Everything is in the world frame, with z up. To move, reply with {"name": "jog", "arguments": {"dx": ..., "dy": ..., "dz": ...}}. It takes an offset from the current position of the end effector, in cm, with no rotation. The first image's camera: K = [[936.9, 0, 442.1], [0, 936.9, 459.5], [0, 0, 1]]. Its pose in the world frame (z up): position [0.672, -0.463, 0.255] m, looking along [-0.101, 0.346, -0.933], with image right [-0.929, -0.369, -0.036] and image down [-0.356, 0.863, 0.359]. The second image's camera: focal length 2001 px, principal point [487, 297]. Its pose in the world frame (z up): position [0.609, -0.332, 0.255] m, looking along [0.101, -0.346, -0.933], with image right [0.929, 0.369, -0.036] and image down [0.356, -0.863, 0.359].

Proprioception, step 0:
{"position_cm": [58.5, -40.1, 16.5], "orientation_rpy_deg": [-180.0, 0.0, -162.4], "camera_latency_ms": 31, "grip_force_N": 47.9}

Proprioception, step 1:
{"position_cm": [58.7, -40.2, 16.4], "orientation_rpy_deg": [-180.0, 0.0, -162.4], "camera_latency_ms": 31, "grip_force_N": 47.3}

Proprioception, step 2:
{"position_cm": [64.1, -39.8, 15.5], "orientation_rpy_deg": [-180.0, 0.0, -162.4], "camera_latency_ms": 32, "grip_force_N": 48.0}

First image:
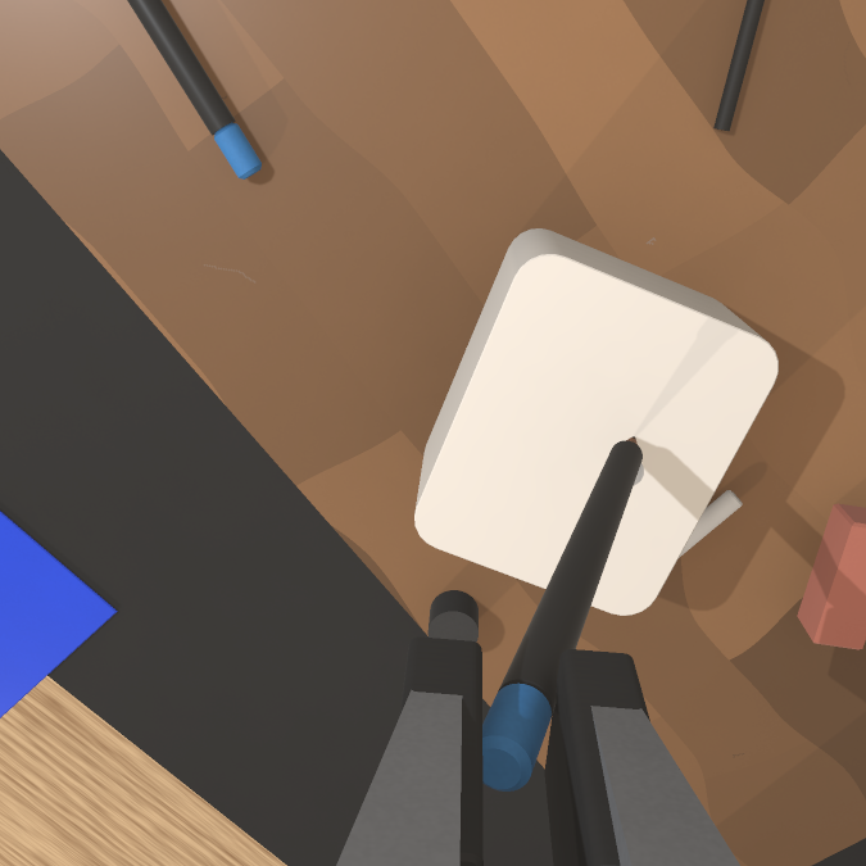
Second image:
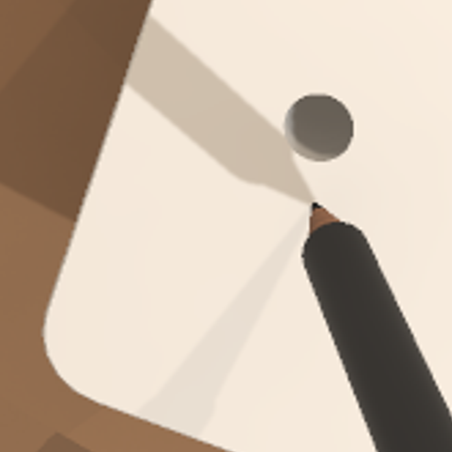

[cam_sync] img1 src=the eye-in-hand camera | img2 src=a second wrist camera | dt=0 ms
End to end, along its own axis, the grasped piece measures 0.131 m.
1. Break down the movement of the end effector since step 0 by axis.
[5.6, 0.3, -1.0]
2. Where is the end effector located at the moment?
[64.1, -39.8, 15.5]
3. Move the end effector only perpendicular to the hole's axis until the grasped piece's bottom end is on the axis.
{"name": "jog", "arguments": {"dx": -0.3, "dy": 0.8, "dz": 0.0}}
